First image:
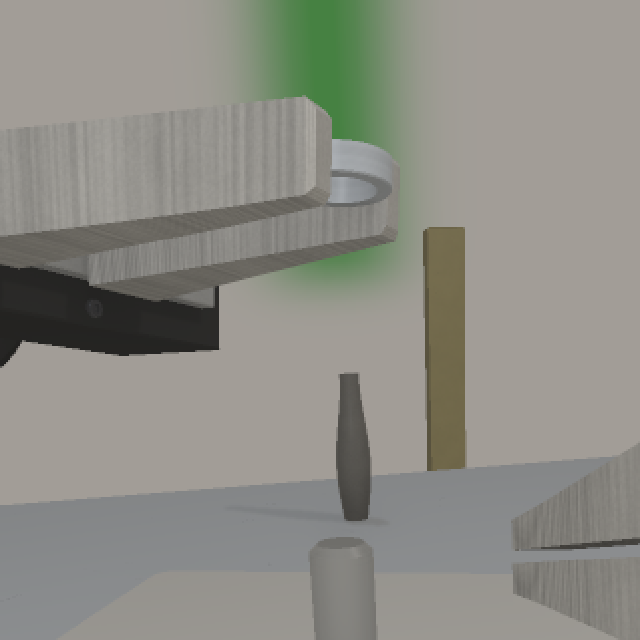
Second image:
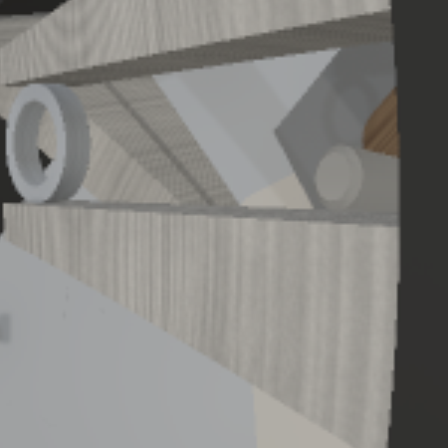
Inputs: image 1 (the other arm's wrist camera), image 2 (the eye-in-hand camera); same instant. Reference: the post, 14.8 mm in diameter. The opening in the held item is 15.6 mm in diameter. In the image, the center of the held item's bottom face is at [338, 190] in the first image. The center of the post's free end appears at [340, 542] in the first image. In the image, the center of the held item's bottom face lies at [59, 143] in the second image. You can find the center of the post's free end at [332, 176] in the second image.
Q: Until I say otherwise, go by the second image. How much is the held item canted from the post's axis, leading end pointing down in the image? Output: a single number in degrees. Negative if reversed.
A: -8.1

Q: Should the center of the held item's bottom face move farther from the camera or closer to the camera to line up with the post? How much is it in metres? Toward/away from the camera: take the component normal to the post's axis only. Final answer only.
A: 0.0023 m closer

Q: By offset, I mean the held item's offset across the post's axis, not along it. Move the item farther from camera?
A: No
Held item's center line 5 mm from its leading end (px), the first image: [338, 163]
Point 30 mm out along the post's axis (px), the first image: [332, 408]
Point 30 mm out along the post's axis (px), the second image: [238, 158]
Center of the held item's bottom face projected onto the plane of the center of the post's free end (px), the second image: [323, 187]
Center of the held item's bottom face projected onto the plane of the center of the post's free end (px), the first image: [355, 540]

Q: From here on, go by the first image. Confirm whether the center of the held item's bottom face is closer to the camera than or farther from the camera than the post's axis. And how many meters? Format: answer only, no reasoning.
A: 0.0007 m farther
